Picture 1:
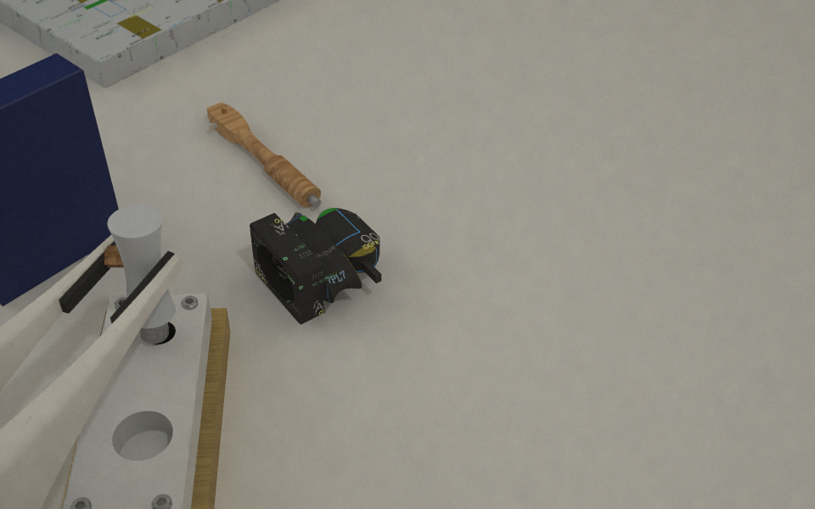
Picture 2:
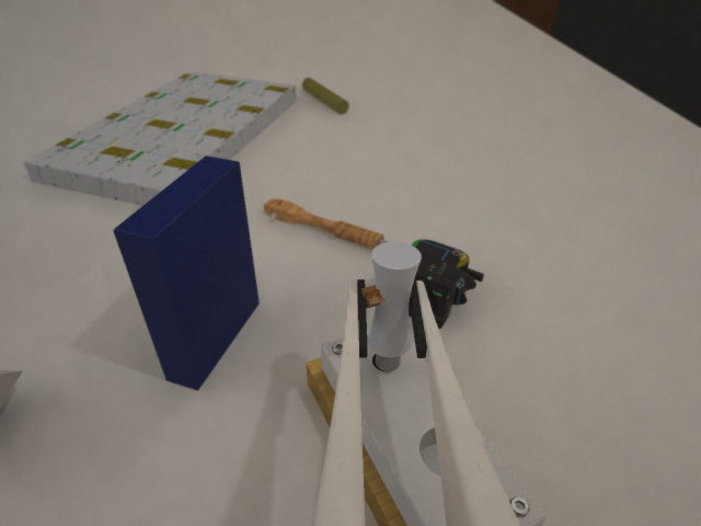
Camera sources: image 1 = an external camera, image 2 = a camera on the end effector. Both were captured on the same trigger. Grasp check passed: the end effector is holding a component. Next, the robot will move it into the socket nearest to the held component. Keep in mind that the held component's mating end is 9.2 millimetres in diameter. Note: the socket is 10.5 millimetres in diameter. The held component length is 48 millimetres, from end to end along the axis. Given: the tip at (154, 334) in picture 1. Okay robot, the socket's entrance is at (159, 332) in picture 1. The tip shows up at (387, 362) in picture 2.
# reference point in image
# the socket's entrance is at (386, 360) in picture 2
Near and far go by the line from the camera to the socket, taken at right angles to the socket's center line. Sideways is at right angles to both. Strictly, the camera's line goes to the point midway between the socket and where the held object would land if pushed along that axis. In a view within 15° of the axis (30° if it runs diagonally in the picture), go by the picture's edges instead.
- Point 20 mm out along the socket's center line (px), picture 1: (149, 291)
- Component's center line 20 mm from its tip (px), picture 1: (147, 290)
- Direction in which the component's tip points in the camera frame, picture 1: [-0.07, 0.75, 0.66]
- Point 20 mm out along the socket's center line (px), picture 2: (389, 323)
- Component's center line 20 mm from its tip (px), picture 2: (390, 321)
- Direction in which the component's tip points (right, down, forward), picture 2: [-0.01, 0.82, 0.57]
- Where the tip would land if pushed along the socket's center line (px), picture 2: (387, 366)
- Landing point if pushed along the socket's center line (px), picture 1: (155, 338)
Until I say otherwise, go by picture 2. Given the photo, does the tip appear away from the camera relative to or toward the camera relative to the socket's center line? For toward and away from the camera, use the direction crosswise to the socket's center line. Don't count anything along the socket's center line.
Toward
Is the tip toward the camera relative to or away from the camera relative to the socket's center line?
Toward
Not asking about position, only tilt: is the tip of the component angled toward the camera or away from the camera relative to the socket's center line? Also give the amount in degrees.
4 deg toward
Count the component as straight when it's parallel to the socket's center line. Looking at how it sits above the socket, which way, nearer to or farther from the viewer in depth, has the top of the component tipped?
Away from the viewer
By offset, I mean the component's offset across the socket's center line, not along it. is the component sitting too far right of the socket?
yes
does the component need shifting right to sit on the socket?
no
